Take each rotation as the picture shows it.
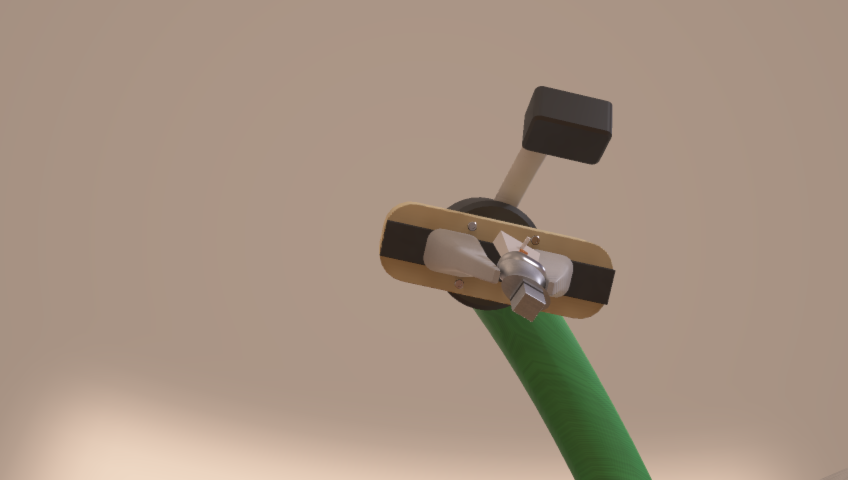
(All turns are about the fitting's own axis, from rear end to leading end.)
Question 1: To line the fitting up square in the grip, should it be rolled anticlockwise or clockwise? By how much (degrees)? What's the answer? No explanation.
anticlockwise, 19°
